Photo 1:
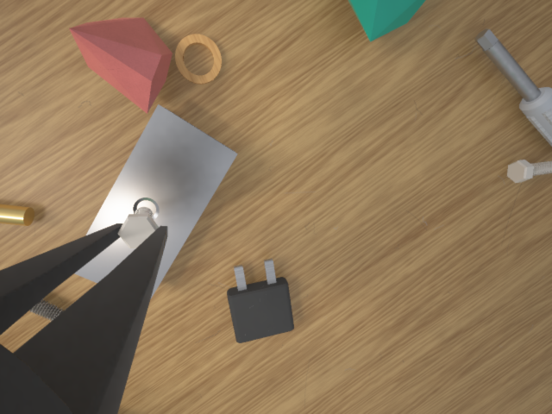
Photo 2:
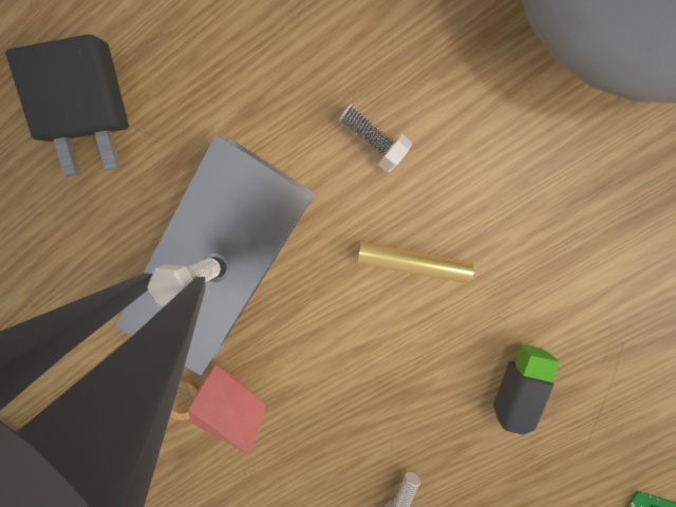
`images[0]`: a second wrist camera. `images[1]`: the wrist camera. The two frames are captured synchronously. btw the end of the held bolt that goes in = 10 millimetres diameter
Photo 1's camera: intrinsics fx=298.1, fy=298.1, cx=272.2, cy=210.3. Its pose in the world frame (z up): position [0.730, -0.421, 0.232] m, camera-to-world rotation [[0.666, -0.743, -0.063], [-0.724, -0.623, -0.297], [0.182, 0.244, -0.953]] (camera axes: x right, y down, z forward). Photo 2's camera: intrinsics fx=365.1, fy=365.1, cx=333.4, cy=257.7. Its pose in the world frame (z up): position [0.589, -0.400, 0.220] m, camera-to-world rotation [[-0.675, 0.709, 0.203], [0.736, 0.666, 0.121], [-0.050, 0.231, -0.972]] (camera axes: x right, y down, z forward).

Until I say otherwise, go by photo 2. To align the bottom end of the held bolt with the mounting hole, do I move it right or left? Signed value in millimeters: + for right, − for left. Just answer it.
-0.2

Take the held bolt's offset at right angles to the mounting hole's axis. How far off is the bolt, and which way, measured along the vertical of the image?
1.6 mm toward the top

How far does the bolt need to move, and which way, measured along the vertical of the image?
1.6 mm toward the bottom

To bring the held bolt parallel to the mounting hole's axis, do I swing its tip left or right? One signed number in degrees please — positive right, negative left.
-8.2

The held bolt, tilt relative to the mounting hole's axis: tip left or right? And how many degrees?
Right, 8.2°
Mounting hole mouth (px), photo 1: x=146, y=209
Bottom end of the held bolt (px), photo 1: x=143, y=214
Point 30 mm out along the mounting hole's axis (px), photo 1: x=132, y=224
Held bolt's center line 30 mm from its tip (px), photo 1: x=139, y=230
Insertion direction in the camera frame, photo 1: [-0.18, -0.24, 0.95]
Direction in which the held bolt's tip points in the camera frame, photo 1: [-0.32, -0.24, 0.92]
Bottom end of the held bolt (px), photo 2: x=211, y=267
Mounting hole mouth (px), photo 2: x=215, y=267
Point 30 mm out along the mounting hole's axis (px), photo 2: x=188, y=286
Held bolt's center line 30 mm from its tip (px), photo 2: x=172, y=285
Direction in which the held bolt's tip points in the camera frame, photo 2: [0.19, -0.22, 0.96]
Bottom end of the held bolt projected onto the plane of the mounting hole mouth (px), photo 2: x=215, y=264
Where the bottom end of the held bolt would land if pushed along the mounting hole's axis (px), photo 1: x=146, y=212

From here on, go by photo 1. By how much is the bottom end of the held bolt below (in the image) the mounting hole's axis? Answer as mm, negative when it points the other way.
1.6

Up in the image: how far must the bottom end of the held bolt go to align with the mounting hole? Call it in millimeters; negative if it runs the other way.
1.6
